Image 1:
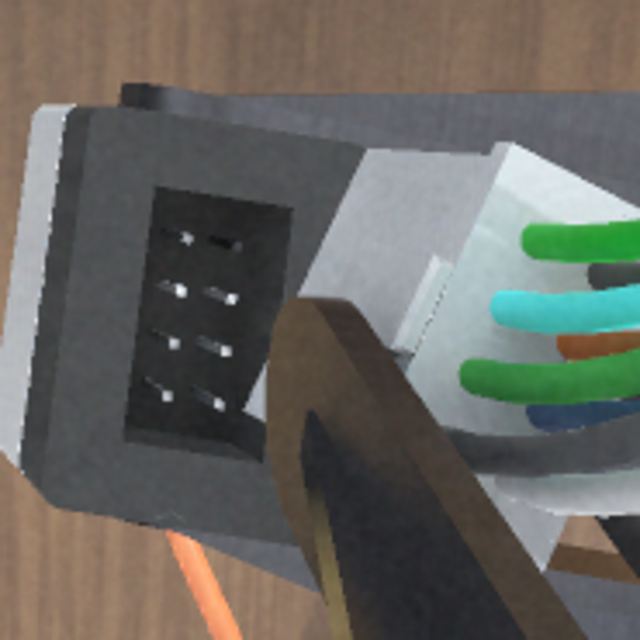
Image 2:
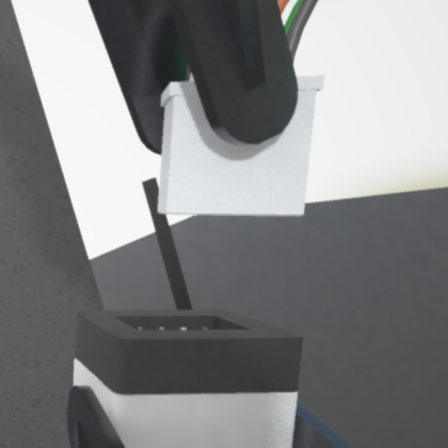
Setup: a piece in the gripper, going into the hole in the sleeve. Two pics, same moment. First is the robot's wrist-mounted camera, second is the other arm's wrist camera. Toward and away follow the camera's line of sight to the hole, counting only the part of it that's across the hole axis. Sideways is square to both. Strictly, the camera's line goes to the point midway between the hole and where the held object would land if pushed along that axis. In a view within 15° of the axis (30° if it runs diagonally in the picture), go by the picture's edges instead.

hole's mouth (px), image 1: [208, 323]
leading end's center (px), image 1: [375, 315]
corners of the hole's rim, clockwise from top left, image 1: [154, 185], [293, 207], [263, 463], [121, 441]
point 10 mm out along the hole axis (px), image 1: [248, 340]
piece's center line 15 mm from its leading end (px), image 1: [476, 345]
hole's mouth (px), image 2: [178, 322]
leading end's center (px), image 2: [224, 214]
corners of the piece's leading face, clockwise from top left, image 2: [157, 213], [278, 214], [303, 216], [166, 214]
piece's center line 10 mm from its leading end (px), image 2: [229, 154]
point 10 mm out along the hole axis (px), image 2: [182, 269]
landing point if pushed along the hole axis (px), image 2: [214, 328]
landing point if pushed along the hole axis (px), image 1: [277, 284]

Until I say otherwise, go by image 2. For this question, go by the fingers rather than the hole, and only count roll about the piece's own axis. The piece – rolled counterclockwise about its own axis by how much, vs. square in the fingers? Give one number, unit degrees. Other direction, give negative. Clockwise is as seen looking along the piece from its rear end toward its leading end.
-26

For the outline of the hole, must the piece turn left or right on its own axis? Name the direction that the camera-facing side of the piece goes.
right

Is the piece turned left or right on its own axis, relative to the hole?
left

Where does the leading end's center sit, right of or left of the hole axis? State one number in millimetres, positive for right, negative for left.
5.9

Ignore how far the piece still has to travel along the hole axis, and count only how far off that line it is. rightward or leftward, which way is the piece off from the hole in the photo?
rightward

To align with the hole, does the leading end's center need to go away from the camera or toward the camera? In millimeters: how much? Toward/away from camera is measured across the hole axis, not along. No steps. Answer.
2.5 mm away

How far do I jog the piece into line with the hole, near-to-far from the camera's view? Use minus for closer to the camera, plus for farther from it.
+2.5 mm

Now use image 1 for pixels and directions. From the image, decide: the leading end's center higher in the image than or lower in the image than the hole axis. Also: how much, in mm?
4.8 mm higher

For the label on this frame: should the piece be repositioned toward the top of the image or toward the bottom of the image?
Bottom
